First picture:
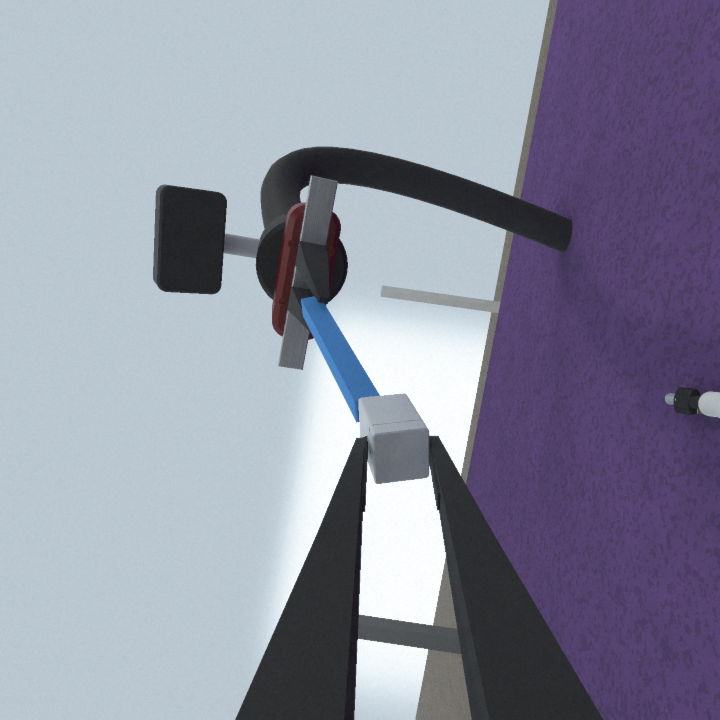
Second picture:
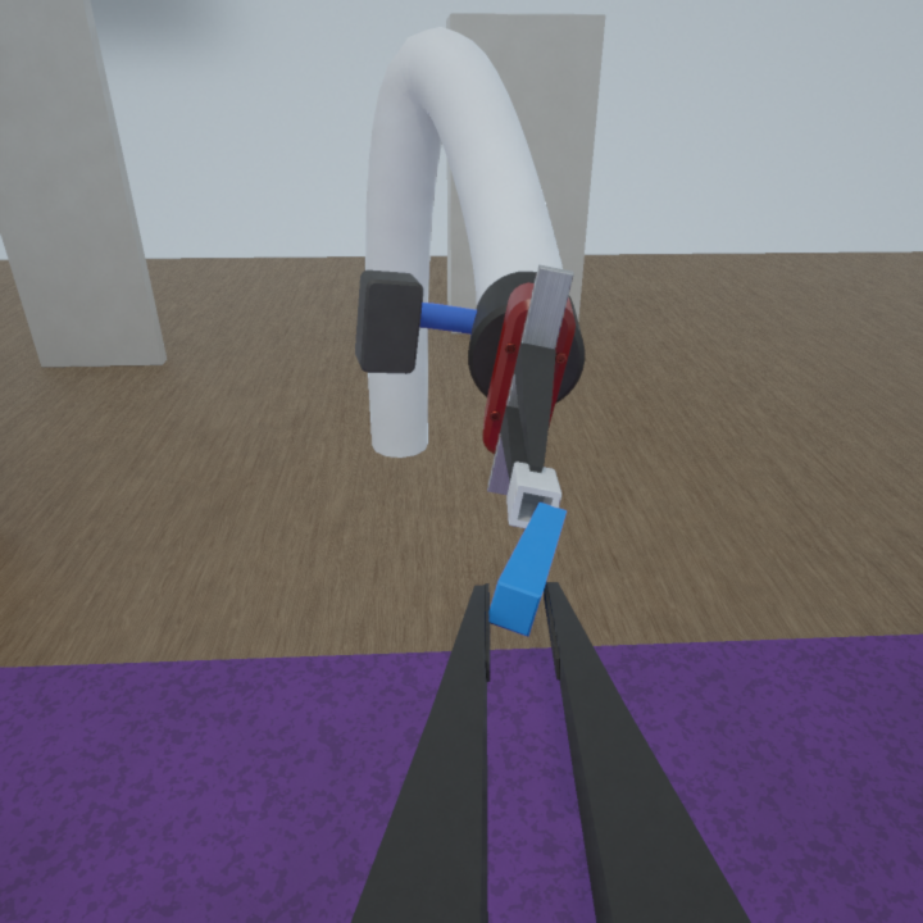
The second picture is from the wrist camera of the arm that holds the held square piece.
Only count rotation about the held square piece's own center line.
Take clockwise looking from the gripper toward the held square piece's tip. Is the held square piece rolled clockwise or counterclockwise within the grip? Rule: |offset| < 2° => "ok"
Clockwise
